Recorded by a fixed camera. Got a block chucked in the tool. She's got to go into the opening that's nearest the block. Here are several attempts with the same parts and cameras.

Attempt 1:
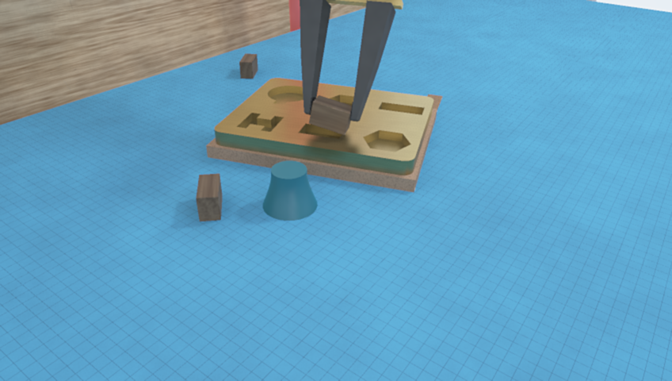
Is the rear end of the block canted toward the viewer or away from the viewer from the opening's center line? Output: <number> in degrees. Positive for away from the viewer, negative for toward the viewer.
-3
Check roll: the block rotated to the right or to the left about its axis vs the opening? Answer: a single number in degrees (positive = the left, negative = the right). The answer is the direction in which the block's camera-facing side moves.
0
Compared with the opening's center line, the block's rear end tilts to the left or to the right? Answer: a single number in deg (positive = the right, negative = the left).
10
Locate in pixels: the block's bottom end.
(329, 125)
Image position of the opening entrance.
(321, 131)

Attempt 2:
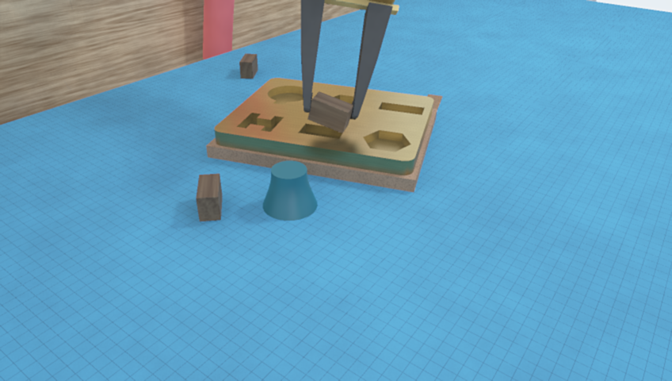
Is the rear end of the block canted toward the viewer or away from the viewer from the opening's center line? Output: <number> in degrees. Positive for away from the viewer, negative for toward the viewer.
-7
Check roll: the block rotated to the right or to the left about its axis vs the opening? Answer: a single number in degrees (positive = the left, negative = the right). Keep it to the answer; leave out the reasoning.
2
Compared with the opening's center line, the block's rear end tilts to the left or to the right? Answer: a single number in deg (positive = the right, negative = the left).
12
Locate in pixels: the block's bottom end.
(327, 122)
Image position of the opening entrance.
(321, 131)

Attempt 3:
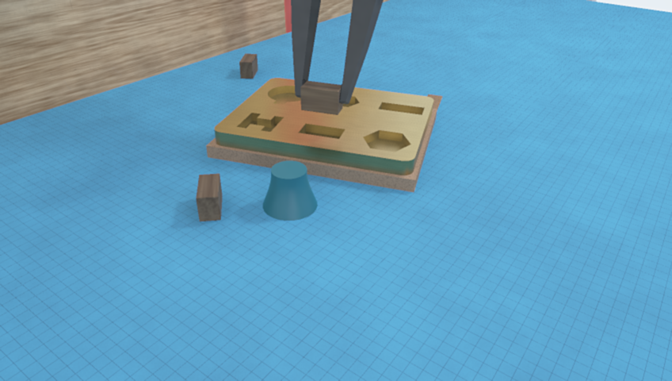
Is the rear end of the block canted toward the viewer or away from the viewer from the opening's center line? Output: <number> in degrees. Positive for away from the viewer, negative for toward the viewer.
0
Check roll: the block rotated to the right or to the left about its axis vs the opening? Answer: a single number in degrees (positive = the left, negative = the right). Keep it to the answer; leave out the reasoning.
0
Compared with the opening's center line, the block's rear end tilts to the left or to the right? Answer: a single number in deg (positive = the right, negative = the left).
0
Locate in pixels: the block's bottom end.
(322, 109)
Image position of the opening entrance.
(321, 131)

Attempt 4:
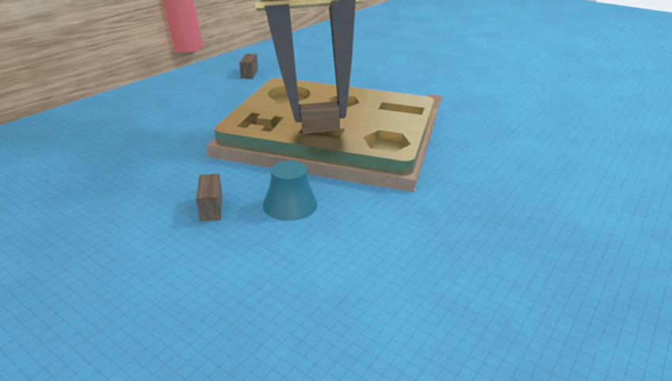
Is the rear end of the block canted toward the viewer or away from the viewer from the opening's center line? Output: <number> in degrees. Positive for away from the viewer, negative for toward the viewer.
-2
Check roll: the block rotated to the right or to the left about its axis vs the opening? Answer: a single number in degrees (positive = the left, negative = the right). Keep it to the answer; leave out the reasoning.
-23
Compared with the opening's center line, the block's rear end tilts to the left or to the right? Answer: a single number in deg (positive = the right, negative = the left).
-4
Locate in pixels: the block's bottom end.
(320, 128)
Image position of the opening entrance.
(321, 131)
